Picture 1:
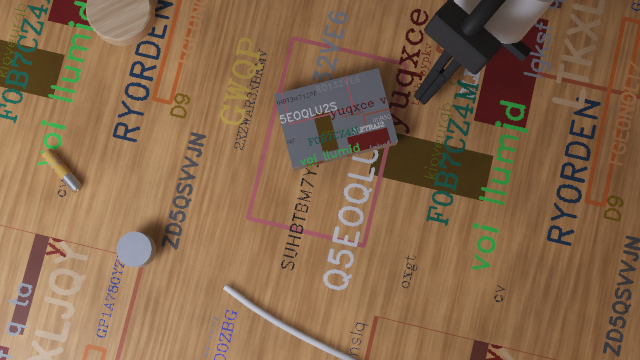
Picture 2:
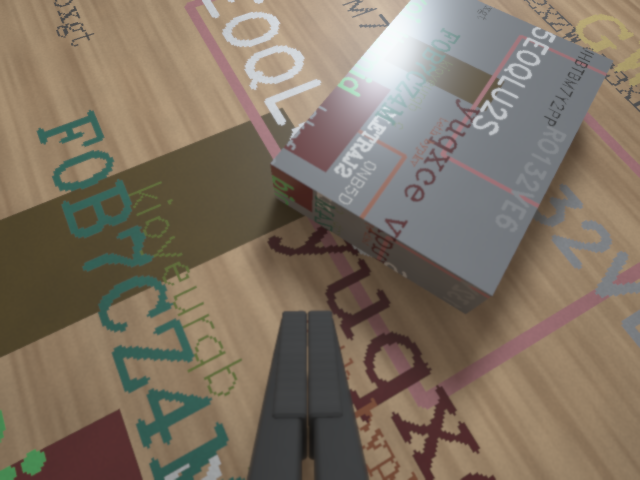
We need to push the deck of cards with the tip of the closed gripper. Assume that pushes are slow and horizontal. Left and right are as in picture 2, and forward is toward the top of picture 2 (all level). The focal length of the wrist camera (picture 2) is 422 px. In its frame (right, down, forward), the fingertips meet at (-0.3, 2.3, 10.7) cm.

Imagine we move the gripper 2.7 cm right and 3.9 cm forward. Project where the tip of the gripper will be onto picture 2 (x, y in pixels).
(399, 197)

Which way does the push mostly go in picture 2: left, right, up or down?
up

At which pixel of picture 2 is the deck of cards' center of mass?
(445, 128)

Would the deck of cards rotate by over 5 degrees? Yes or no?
No
